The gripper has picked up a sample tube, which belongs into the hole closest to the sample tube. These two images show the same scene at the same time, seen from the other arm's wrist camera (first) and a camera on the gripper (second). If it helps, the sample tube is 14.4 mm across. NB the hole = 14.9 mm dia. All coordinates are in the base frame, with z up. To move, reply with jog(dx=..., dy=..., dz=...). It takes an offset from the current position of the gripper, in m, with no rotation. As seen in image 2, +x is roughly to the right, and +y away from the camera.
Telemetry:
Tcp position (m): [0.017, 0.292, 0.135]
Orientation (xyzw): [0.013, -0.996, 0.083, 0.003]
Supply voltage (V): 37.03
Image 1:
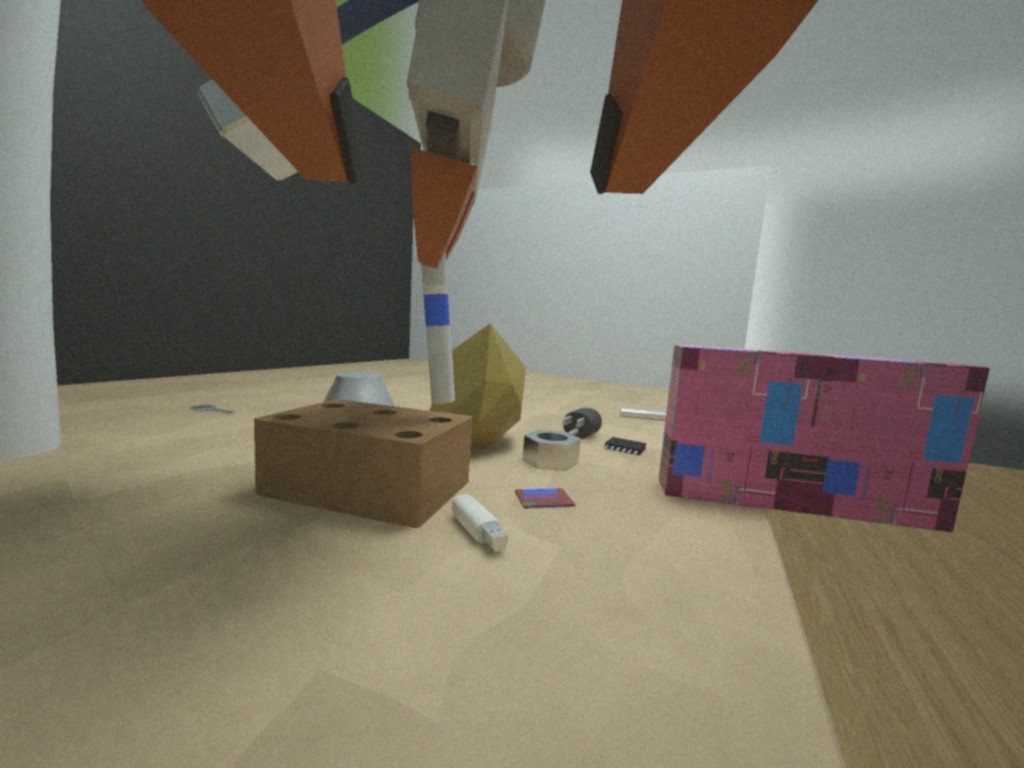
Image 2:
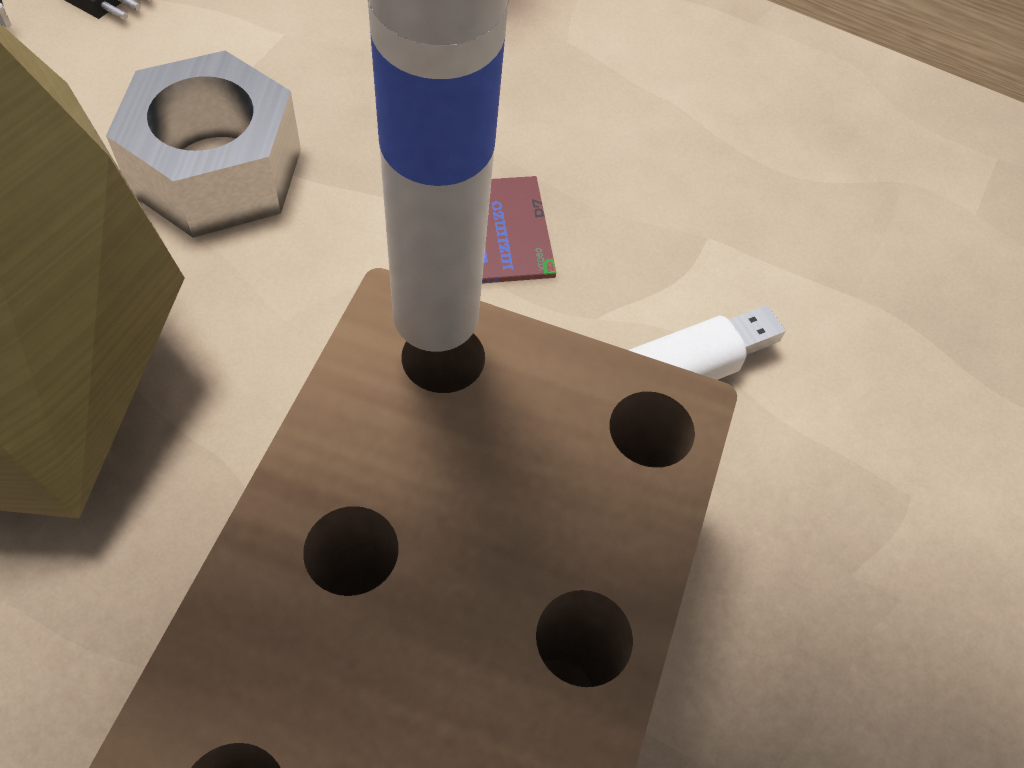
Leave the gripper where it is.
jog(dx=0.000, dy=0.000, dz=0.000)
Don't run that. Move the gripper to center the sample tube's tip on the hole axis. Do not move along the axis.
jog(dx=0.001, dy=-0.001, dz=0.000)
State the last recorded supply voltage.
37.03 V
